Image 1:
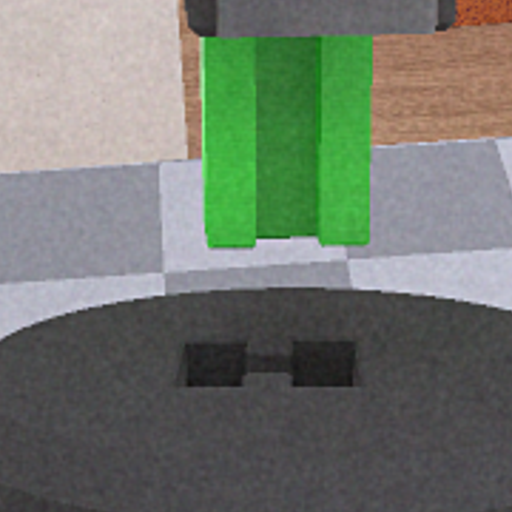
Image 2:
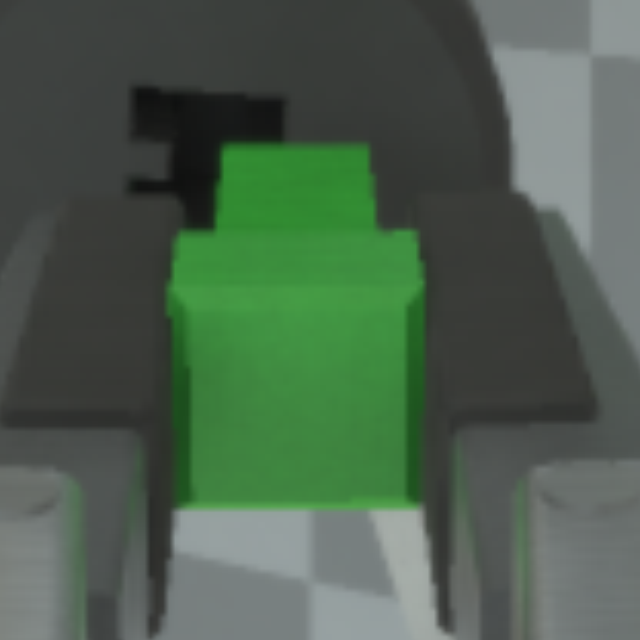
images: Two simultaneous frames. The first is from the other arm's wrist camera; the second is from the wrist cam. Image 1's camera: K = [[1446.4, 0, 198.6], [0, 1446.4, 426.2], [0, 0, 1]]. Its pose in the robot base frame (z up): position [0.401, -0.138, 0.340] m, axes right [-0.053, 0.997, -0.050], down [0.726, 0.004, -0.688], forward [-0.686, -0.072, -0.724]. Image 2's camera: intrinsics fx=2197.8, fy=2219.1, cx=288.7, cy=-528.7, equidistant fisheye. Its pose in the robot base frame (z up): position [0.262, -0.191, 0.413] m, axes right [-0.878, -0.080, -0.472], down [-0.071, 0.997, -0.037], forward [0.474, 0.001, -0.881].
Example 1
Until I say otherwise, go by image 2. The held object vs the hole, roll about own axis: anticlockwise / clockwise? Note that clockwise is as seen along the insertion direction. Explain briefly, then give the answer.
Across its tip, its midline runs from (224, 213) to (367, 211)
Matched to the hole, that would run from (224, 207) to (367, 216)
So it's rolled about 5° anticlockwise
=> anticlockwise

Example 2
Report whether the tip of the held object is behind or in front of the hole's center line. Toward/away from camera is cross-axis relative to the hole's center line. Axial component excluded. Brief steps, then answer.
Image 2: tip at (296, 212), hole at (204, 165)
Image 1: tip at (282, 233), hole at (268, 360)
Let g be the gap along the axis, d the offset away from image 2's camera, and s the offset to the right in image 2
s ≈ 6.7 mm
In image 2 it looks 2.5 mm out along the axis: 0.31 g + 0.95 d - 0.06 s = 2.5
In image 1 it looks 8.2 mm out along the axis: 0.96 g + 0.27 s = 8.2
Solving: g = 6.7 mm, d = 0.9 mm
=> behind
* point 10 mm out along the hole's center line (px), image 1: (267, 198)
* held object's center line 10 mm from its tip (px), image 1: (281, 74)
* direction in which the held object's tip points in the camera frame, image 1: [0.02, 0.95, 0.31]
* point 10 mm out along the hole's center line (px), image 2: (199, 210)
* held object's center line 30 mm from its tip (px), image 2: (297, 383)
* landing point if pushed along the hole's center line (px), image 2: (295, 182)
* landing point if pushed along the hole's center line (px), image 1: (282, 333)

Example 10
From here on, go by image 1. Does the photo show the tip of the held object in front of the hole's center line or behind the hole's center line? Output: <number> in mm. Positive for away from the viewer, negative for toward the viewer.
6.7

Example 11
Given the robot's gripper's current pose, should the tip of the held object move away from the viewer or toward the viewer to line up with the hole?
toward
